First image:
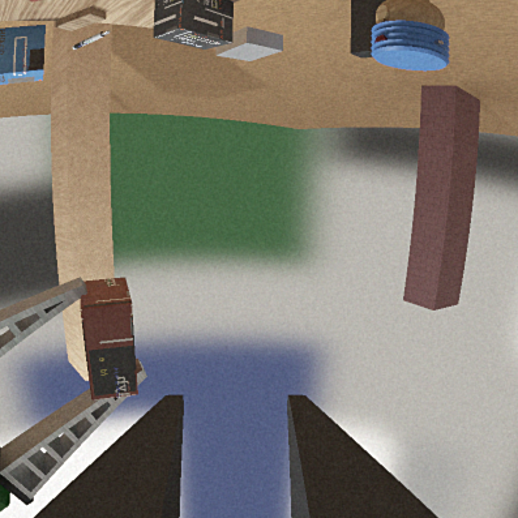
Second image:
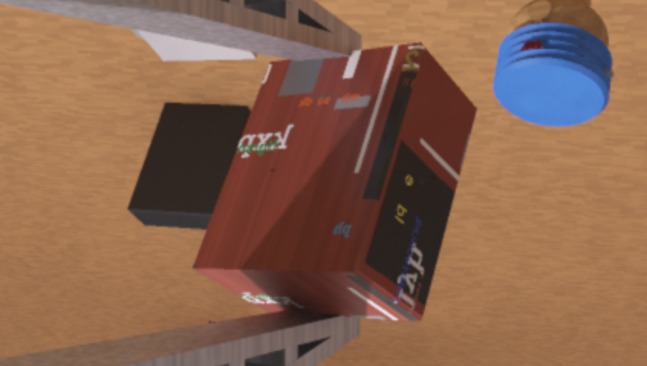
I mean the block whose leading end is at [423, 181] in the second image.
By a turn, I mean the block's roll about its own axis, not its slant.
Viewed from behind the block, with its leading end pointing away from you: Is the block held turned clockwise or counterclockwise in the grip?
counterclockwise
